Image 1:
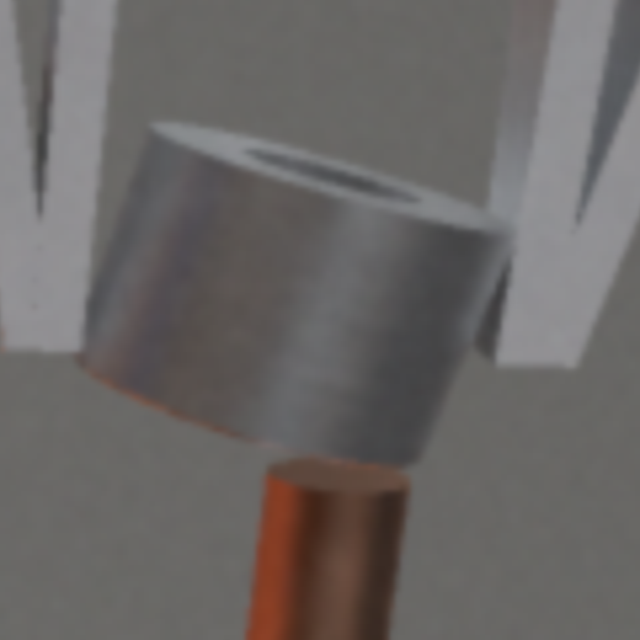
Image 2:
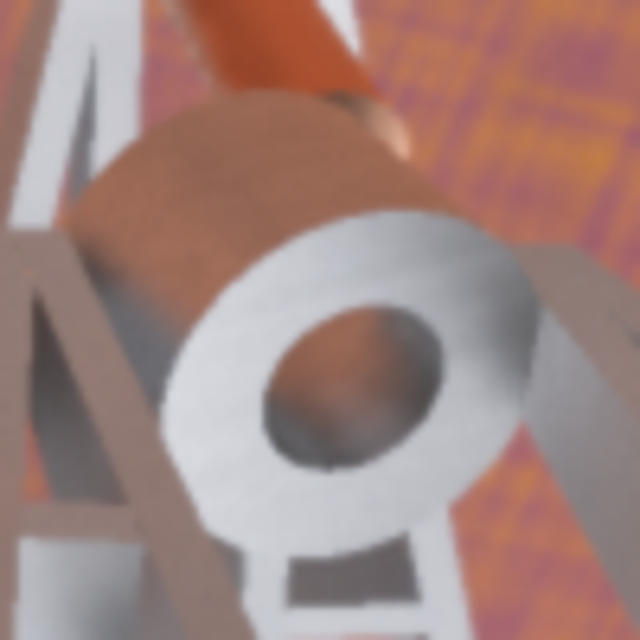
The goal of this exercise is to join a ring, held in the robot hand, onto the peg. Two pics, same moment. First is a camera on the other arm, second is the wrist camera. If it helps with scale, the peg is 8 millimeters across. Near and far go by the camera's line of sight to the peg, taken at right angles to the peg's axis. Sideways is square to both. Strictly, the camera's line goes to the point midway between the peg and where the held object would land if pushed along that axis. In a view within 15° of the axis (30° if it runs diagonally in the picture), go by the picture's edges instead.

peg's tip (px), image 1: x=338, y=475
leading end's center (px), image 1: x=242, y=404
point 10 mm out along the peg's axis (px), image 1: x=360, y=303
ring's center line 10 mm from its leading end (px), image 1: x=308, y=233
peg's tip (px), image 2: x=332, y=156
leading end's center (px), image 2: x=223, y=254
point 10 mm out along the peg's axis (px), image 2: x=386, y=247
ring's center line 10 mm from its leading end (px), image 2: x=319, y=354
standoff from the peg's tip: 4.7 mm
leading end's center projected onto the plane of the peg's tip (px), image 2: x=202, y=212
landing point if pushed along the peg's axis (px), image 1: x=232, y=486
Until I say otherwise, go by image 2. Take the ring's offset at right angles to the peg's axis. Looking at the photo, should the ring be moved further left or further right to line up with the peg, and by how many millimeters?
Further right, 7.4 mm
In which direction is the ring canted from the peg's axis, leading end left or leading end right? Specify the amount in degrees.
left, 11.4°
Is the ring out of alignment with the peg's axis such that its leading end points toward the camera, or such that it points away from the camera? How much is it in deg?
toward, 8.2°
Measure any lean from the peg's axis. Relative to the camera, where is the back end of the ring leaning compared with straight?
Away from the camera
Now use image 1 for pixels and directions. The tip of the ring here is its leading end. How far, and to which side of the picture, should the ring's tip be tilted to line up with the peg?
14.0° to the right
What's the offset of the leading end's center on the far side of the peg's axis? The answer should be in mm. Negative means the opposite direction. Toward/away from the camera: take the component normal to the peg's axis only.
-4.8
